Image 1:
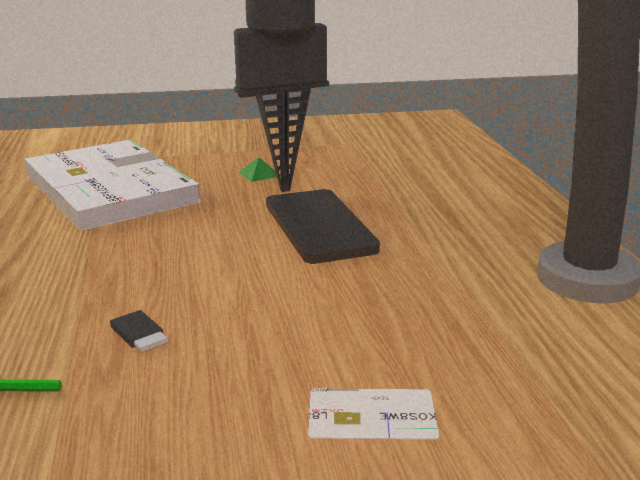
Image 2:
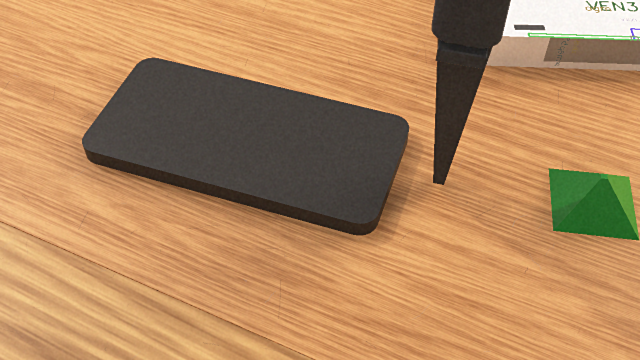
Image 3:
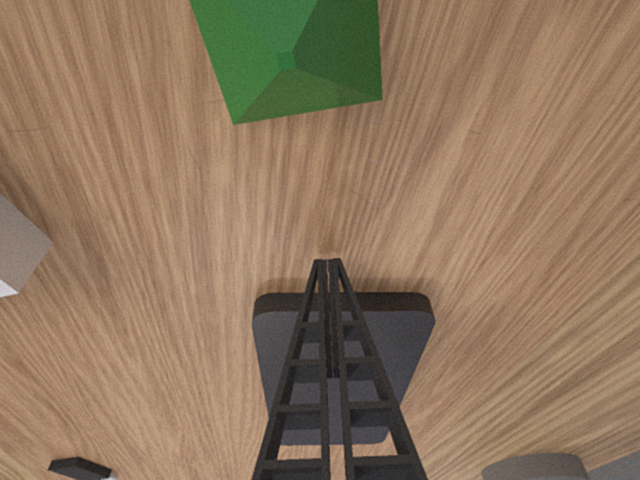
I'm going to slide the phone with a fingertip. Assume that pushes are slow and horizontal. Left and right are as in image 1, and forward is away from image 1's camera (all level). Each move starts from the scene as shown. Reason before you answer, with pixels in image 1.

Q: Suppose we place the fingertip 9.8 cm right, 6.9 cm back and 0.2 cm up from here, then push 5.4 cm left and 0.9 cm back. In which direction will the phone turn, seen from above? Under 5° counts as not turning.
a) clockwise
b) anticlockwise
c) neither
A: Center of mass: [319, 222]
Path: [371, 211] to [323, 214]
Looking along the push, its line passes 1.9 cm right of the center of mass.
Pushing on the right turns it counterclockwise.
Answer: b

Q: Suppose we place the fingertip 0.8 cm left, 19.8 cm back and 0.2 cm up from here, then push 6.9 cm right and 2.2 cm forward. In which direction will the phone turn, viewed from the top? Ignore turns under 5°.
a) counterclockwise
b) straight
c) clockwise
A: Center of mass: [319, 222]
Path: [268, 264] to [340, 253]
Looking along the push, its line passes 8.0 cm right of the center of mass.
Pushing on the right turns it counterclockwise.
Answer: a

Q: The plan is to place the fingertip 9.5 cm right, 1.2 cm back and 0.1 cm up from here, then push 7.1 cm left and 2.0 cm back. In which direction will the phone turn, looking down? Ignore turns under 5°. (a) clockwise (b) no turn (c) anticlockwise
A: Center of mass: [319, 222]
Path: [366, 193] to [305, 200]
Looking along the push, its line passes 6.7 cm right of the center of mass.
Pushing on the right turns it counterclockwise.
Answer: c

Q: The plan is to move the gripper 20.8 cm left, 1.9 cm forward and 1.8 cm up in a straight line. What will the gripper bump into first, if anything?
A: Path of the gripper's tip: [285, 190] to [112, 172]
Height above the table: 0.4 cm to 2.2 cm
After 11.4 cm, a finger hits the book at [185, 175].
Answer: The book

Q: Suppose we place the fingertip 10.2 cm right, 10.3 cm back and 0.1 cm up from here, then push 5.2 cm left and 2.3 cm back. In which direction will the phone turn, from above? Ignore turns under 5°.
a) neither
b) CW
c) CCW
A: Center of mass: [319, 222]
Path: [377, 224] to [328, 233]
Looking along the push, its line passes 3.0 cm left of the center of mass.
Pushing on the left turns it clockwise.
Answer: b

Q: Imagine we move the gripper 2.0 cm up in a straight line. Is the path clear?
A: Path of the gripper's tip: [285, 190] to [284, 174]
Height above the table: 0.4 cm to 2.4 cm
Nothing is in the way.
Answer: Yes
